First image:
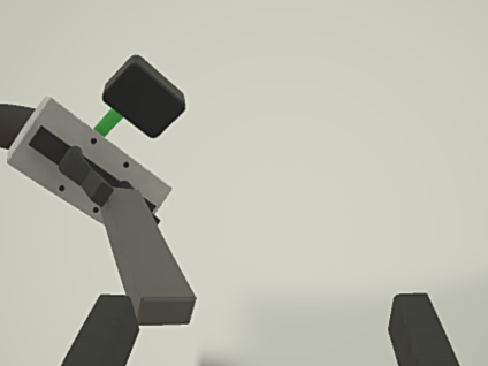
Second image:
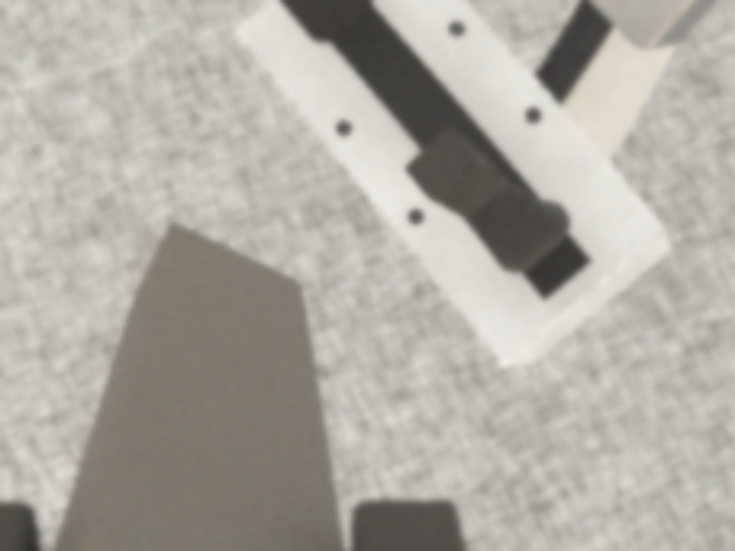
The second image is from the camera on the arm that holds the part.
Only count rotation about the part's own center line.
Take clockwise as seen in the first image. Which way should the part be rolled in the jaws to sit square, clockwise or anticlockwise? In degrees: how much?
27 deg clockwise
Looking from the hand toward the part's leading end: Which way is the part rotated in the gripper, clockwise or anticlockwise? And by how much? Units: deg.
27 deg clockwise
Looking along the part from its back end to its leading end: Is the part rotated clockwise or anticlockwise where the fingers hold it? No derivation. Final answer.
Clockwise
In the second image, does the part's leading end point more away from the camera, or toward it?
Away
